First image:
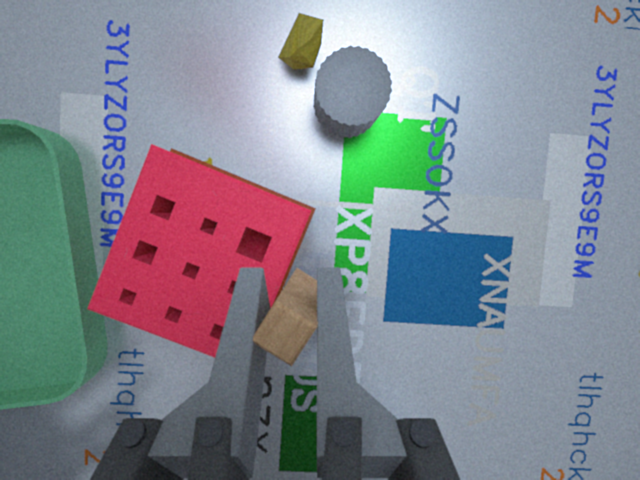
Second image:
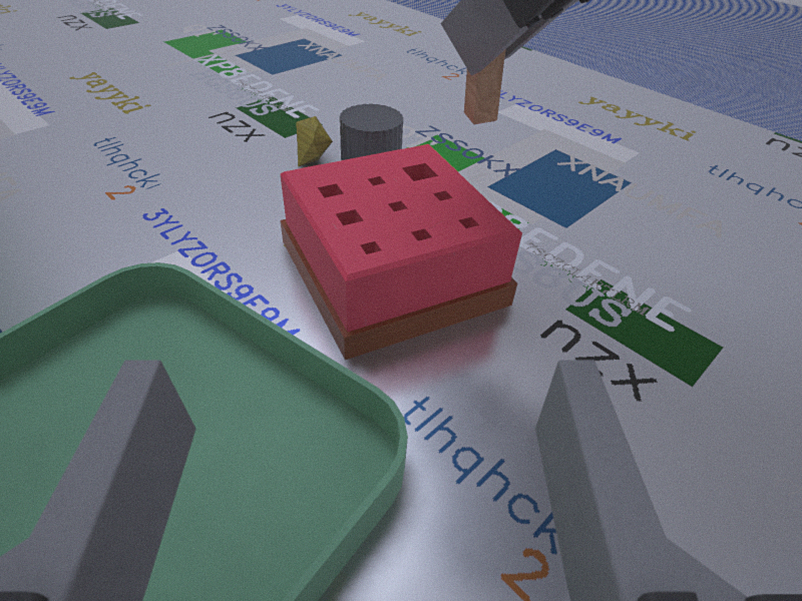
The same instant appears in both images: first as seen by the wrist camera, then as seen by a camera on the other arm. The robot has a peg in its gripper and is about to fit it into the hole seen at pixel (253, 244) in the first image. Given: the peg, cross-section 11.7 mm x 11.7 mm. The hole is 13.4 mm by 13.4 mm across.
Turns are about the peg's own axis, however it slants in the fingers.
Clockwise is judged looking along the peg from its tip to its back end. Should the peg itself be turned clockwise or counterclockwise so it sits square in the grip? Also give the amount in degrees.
clockwise, 32°
